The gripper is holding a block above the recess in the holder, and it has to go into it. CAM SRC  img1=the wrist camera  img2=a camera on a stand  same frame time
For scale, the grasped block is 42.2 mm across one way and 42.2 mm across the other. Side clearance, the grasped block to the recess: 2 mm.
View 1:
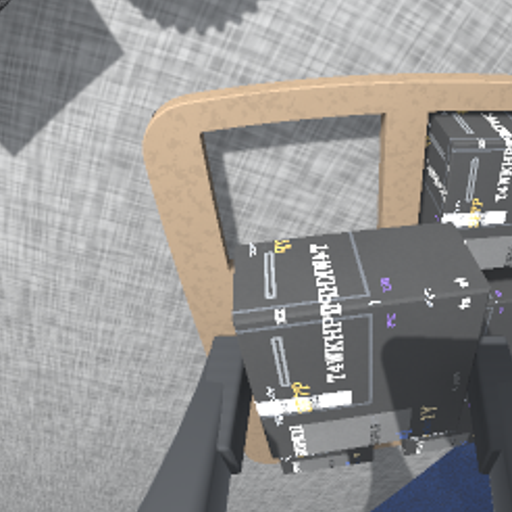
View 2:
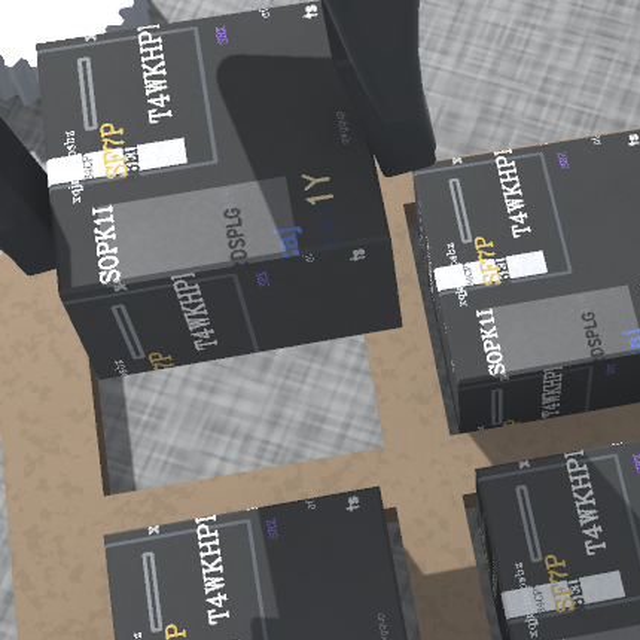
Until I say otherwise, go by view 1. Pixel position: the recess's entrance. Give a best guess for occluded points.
(299, 198)
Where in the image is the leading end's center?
(348, 311)
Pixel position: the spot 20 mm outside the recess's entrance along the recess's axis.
(306, 243)
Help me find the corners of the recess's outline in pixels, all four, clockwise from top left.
(199, 132), (386, 113), (380, 253), (229, 272)
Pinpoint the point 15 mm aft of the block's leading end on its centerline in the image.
(361, 363)
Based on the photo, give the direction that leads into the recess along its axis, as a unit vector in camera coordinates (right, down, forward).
[-0.18, -0.73, 0.66]
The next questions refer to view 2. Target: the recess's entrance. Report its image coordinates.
(227, 349)
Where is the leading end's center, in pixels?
(234, 233)
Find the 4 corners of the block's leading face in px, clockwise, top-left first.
(79, 146), (352, 102), (398, 326), (103, 378)
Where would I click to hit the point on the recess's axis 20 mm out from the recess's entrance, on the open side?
(206, 287)
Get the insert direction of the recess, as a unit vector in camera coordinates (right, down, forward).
[-0.02, 0.37, 0.93]
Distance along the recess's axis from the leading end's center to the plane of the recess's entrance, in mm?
39.6 mm
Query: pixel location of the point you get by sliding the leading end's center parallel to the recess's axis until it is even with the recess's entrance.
(272, 364)
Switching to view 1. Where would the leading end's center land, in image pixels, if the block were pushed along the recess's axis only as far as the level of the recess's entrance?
(325, 208)
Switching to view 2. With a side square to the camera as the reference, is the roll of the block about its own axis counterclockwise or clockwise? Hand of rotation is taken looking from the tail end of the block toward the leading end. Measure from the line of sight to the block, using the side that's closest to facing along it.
clockwise
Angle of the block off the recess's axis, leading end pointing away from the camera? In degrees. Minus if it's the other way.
-4
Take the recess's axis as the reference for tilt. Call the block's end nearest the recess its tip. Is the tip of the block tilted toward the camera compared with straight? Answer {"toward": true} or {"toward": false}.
{"toward": true}
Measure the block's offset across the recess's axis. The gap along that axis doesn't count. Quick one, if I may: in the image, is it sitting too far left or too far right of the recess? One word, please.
right
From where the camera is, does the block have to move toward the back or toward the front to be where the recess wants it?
back
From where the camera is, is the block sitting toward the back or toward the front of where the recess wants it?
front
